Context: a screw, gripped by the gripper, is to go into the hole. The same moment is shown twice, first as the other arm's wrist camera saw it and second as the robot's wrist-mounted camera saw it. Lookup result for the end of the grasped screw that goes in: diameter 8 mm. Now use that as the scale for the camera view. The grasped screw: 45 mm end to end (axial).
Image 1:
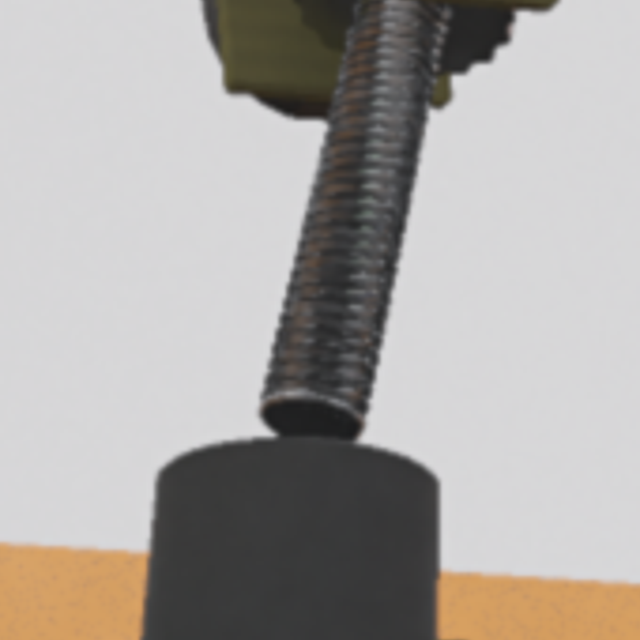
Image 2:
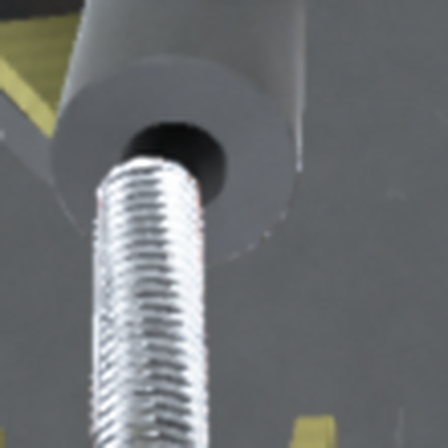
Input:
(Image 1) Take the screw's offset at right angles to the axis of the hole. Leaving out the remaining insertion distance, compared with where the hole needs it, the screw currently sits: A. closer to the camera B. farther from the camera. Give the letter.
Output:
A

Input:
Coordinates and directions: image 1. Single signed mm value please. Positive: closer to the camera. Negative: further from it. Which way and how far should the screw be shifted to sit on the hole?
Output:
-2

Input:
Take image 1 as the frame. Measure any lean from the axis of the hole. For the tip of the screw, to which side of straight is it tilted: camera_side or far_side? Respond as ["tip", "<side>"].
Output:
["tip", "camera_side"]

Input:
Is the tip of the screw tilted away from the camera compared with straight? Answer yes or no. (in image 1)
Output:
no

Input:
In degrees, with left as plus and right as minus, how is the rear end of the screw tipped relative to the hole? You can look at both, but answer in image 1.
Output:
-8°
